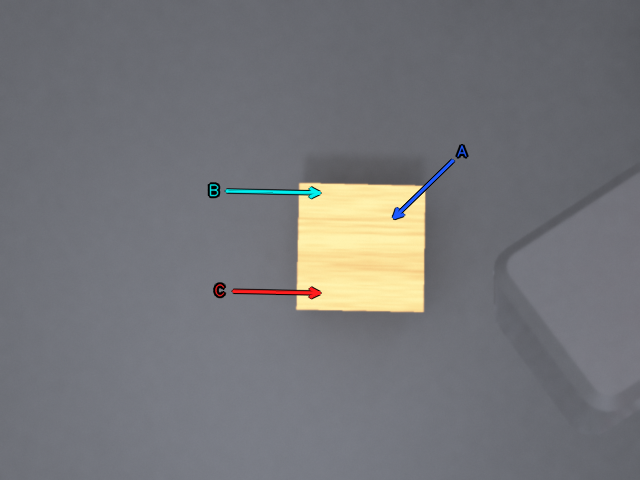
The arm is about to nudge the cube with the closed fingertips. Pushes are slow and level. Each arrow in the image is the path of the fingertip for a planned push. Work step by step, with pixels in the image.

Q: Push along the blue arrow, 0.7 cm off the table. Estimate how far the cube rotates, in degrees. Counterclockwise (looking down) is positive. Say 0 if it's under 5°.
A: Center of mass: [358, 250]
Path: [452, 160] to [394, 217]
Looking along the push, its line passes 0.1 cm left of the center of mass.
That leaves almost no lever to turn it.
Answer: 0
